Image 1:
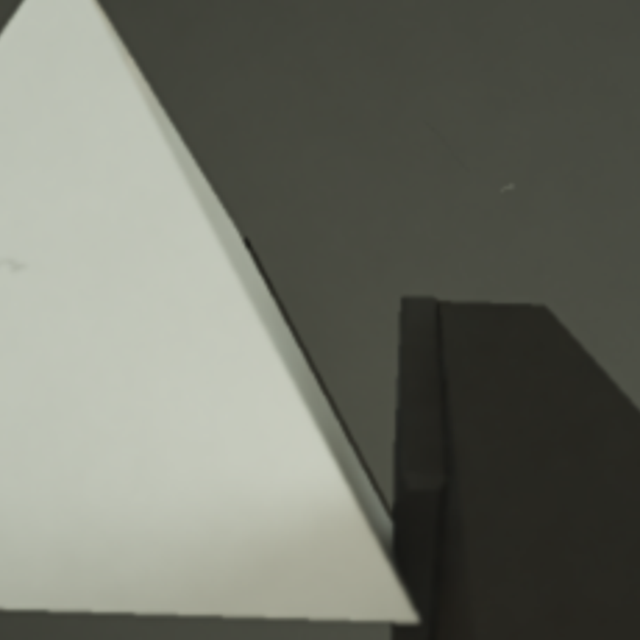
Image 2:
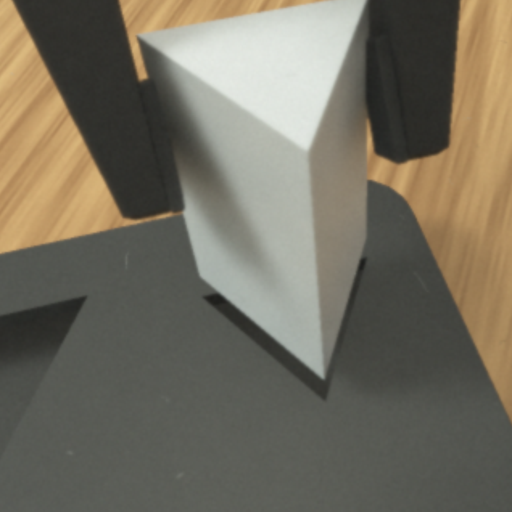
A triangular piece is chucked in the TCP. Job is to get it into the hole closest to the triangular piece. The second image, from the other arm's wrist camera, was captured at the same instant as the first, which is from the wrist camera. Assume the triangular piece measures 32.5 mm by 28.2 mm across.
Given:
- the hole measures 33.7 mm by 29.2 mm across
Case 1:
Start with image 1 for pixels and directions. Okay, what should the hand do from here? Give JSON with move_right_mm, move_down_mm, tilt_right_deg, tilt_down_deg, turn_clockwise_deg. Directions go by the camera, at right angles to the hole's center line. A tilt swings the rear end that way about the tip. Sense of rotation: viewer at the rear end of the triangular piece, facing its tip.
{"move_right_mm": 0.2, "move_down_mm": 0.0, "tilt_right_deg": 0, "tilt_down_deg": 0, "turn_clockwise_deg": 0}
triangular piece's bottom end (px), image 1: [225, 424]
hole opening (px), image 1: [237, 426]
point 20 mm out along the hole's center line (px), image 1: [203, 419]
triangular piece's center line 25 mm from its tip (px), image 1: [172, 411]
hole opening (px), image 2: [298, 315]
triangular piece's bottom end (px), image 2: [296, 294]
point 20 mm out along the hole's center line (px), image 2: [290, 249]
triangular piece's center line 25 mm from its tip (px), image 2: [287, 202]
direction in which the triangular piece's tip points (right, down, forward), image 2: [0.00, 0.60, 0.80]
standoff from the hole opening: 6.7 mm
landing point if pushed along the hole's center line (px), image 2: [299, 315]
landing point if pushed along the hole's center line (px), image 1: [235, 426]

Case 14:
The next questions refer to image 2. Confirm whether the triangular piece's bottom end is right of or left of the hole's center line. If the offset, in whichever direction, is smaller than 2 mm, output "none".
none
